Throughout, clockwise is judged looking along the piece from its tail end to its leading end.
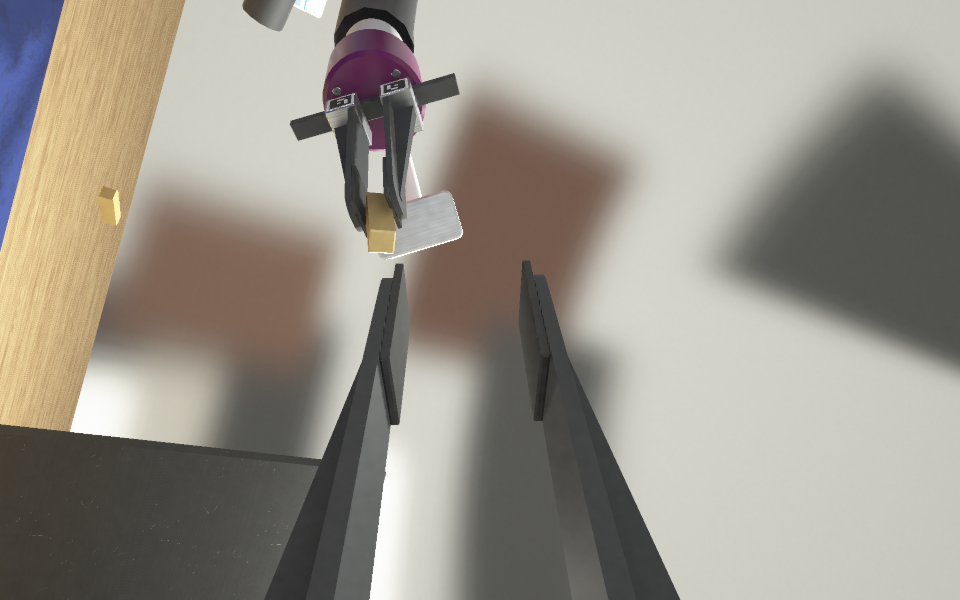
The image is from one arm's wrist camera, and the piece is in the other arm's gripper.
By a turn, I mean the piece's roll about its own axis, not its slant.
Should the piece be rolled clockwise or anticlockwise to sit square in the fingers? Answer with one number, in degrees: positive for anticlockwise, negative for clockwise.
-24
